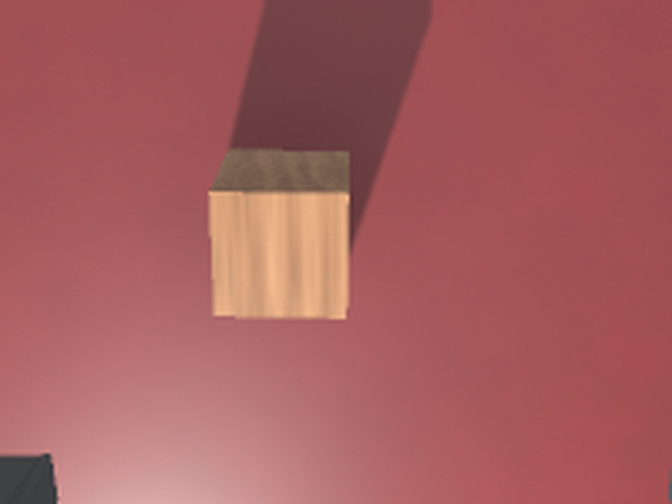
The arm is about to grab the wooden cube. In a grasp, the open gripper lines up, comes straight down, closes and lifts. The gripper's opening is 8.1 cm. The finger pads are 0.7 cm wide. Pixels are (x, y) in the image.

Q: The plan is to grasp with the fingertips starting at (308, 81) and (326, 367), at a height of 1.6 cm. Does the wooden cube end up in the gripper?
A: Yes
